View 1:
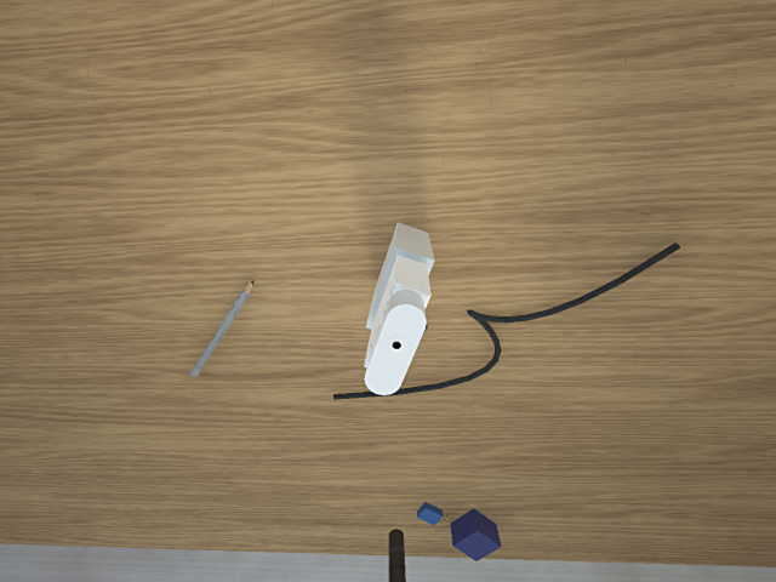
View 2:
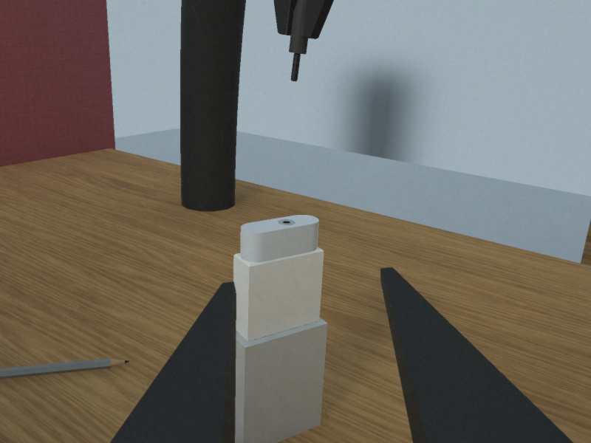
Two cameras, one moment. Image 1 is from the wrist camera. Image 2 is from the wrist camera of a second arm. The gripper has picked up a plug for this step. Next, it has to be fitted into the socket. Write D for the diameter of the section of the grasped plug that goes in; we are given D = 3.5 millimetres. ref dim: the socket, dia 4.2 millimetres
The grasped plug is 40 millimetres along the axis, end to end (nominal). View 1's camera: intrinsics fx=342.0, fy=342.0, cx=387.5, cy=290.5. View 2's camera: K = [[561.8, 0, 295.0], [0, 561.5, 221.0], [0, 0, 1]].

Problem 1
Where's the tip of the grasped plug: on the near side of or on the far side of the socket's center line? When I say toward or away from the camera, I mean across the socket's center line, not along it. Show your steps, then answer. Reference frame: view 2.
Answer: View 2: leading end at [293, 81], socket at [286, 222]
View 1: leading end at [396, 532], socket at [396, 345]
Let g be the gap along the axis, d the offset away from view 2's camera, and s the offset to the right in view 2
s ≈ 0.7 mm
In view 2 it looks 73.2 mm out along the axis: 0.94 g + 0.33 d = 73.2
In view 1 it looks 42.5 mm out along the axis: 0.52 g - 0.64 d - 0.56 s = 42.5
Solving: g = 78.9 mm, d = -2.9 mm
Final answer: Near side
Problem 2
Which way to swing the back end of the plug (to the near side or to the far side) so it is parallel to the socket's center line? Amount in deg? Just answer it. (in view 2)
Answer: Near side, 1°
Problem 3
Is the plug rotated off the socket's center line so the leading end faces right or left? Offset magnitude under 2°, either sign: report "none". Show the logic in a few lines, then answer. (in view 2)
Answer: Leading end at [293, 81]
30 mm back along its center line: [301, 20]
If it were straight, that would be at [296, 19]
The difference has a component of 5.1 px right
At about 2.0 px/mm, that's 5.1 / 2.0 = 2.6 mm
Its back end leans asin(2.6 / 30) = 5° that way, so its leading end points left
Final answer: Left
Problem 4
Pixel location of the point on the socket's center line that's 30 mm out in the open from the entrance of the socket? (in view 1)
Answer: [393, 388]
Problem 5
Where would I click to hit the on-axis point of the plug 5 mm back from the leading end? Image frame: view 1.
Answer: [396, 555]
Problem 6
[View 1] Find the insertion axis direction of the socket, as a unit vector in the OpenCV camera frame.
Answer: [0.06, -0.38, 0.92]
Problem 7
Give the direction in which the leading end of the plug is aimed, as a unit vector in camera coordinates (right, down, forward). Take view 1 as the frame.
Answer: [0.00, -0.32, 0.95]
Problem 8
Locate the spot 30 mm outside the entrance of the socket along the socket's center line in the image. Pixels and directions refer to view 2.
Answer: [288, 171]
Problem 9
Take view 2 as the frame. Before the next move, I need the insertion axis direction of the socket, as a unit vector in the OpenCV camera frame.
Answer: [-0.05, 0.94, 0.33]
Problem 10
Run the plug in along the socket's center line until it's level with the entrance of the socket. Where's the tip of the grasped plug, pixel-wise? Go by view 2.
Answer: [287, 224]
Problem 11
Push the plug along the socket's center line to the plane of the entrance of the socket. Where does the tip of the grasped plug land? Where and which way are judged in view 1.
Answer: [402, 349]
